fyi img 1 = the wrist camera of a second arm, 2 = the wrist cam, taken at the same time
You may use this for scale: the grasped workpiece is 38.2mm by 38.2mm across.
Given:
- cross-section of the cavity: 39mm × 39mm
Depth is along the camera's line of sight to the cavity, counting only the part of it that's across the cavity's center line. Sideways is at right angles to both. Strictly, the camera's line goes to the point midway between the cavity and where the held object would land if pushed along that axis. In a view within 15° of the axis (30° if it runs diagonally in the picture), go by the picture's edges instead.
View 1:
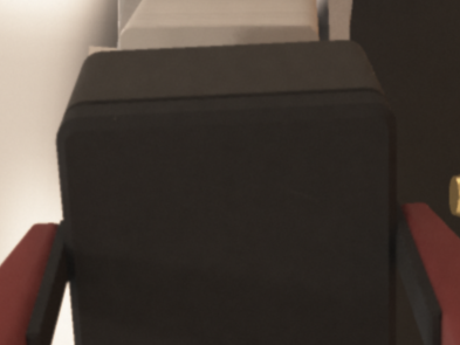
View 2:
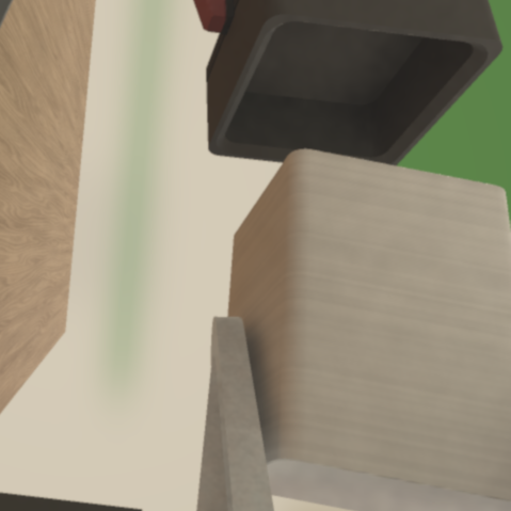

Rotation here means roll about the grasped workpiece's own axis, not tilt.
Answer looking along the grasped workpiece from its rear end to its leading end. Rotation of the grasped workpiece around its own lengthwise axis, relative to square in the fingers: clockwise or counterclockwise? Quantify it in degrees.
Clockwise, 10°
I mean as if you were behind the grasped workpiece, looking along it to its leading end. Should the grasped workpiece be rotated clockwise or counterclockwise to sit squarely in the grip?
Counterclockwise
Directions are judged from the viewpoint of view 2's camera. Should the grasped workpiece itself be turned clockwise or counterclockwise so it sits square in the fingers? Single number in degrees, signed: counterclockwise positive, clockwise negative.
10
